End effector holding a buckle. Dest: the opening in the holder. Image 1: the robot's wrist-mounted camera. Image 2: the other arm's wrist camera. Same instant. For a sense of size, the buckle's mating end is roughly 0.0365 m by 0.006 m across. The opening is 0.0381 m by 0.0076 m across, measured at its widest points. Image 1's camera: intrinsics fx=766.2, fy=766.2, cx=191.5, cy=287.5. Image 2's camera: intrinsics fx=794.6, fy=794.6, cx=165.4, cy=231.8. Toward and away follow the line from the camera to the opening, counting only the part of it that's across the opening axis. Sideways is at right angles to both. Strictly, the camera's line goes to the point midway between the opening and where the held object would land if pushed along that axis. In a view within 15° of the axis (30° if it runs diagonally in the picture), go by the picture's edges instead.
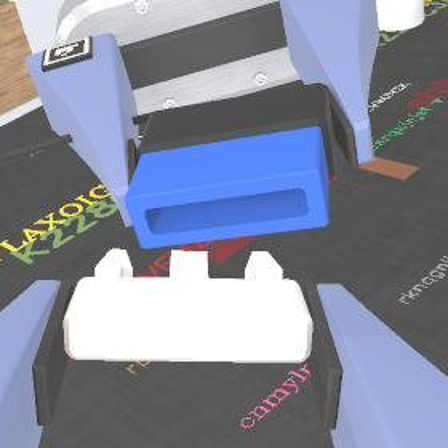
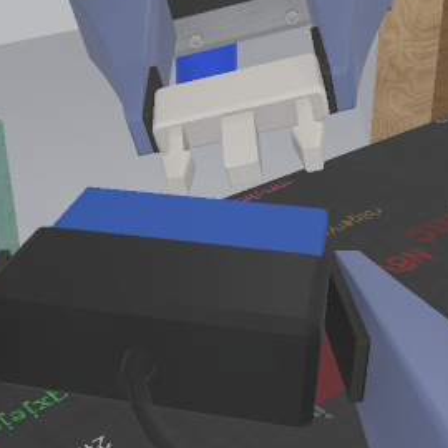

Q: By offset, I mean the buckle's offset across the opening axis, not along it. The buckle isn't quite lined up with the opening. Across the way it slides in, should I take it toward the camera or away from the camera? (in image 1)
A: away
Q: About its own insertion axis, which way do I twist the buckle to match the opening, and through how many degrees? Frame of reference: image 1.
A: Counterclockwise, through 14 degrees.
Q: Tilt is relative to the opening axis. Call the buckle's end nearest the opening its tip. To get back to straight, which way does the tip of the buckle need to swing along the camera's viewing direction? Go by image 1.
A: Toward the camera
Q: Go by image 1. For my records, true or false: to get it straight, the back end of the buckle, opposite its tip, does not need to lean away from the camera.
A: False
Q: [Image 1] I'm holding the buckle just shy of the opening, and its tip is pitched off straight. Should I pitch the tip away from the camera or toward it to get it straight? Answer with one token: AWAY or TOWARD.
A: TOWARD
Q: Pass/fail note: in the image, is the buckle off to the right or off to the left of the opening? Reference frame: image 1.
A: Off to the left
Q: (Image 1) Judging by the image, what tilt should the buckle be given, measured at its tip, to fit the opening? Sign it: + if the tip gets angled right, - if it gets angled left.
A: 5°
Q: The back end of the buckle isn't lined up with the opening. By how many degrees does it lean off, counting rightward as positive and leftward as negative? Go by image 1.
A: +5°
